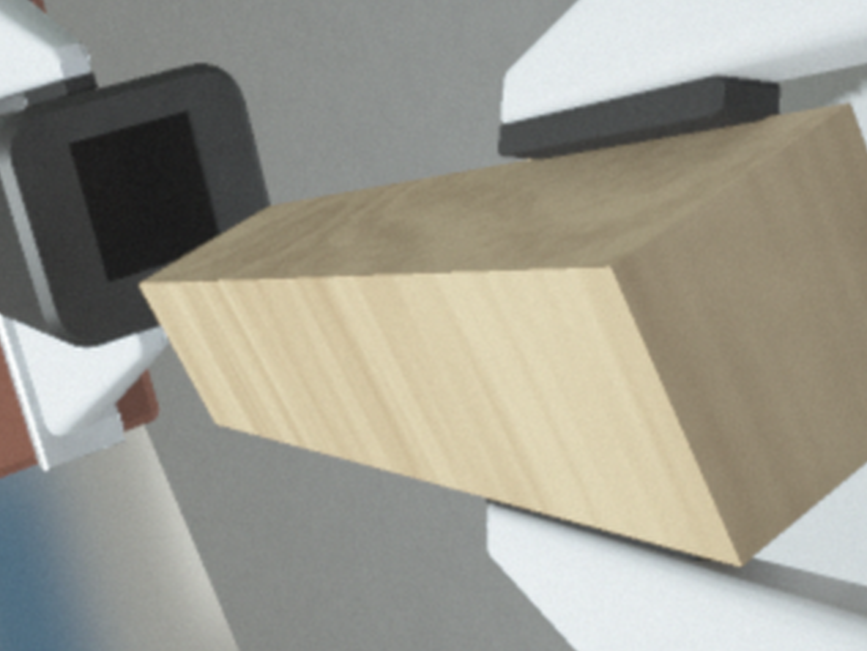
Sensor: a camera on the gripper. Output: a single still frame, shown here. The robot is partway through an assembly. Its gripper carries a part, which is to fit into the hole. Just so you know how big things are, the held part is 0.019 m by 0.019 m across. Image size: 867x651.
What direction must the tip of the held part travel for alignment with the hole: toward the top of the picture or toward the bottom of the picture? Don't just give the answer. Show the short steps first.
Tip at [243, 314], hole at [153, 194]
Gap along the axis ≈ 26.9 mm
Pushed straight in, it lands at [166, 296]
Its miss has a component of 99.3 px toward the bottom of the picture
Scale that way ≈ 7.3 px/mm
Offset = 99.3 / 7.3 = 13.6 mm
So: up
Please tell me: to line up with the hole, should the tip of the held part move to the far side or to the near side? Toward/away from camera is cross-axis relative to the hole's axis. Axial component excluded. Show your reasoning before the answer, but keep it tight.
Tip at [243, 314], hole at [153, 194]
Gap along the axis ≈ 26.9 mm
Pushed straight in, it lands at [166, 296]
Its miss has a component of 24.5 px to the far side
Scale that way ≈ 6.87 px/mm
Offset = 24.5 / 6.87 = 3.6 mm
So: near side
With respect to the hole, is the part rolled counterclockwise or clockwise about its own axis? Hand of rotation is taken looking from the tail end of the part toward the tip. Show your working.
Across its tip, its midline runs from [206, 243] to [279, 382]
Matched to the hole, that would run from [221, 237] to [265, 389]
So it's rolled about 12° counterclockwise
So: counterclockwise
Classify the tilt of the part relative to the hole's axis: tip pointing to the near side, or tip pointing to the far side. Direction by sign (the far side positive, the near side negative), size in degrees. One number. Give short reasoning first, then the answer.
If it were straight, the part would be seen about 24° from end-on
It's seen about 22° from end-on
Its tail end leans 24 - 22 = 2° to the near side, so its tip points to the far side
So: 2
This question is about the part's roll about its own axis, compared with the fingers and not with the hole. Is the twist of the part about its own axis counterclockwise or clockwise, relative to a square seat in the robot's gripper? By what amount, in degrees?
31° counterclockwise
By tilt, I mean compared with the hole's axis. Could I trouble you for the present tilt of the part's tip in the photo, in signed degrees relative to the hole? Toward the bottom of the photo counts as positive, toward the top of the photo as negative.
+4°
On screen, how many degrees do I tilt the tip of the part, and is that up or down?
4°, up
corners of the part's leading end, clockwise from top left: [138, 283], [271, 205], [341, 342], [216, 423]
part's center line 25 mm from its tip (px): [337, 317]
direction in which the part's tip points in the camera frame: [-0.38, -0.06, 0.92]
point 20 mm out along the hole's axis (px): [208, 195]
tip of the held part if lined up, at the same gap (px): [230, 195]
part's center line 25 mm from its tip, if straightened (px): [342, 337]
